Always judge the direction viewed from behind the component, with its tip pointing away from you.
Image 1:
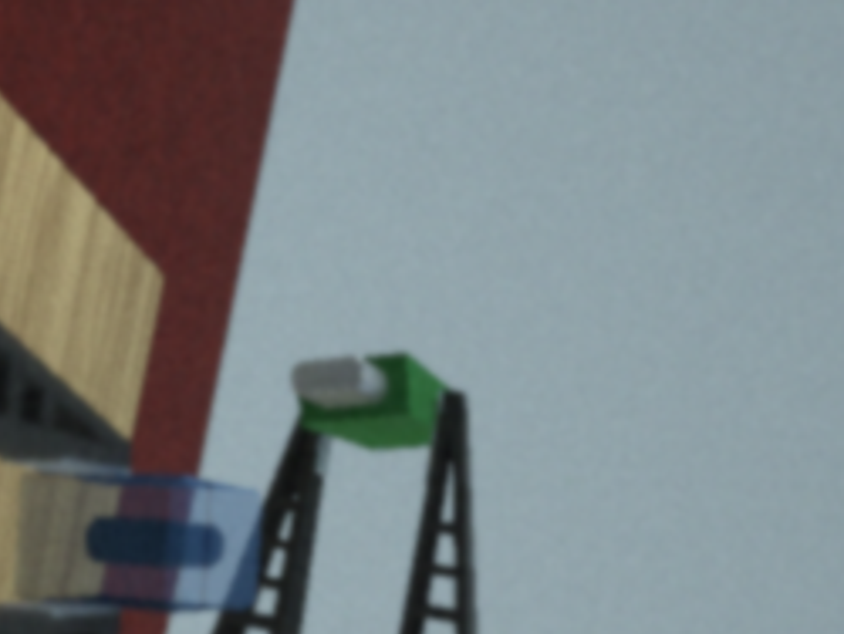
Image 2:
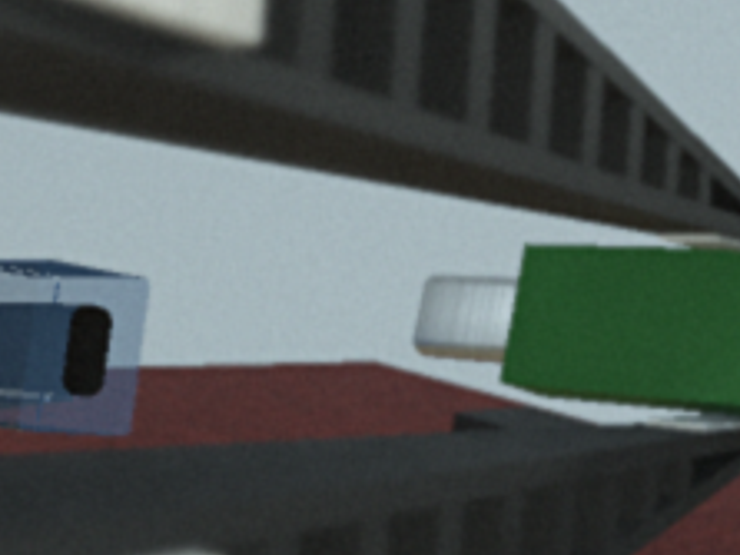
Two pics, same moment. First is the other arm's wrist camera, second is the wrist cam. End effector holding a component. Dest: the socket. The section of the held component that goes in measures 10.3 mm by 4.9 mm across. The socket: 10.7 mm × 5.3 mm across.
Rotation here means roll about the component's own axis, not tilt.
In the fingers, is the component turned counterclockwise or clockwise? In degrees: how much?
12° clockwise
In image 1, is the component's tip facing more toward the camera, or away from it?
toward
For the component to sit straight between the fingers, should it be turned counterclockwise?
yes
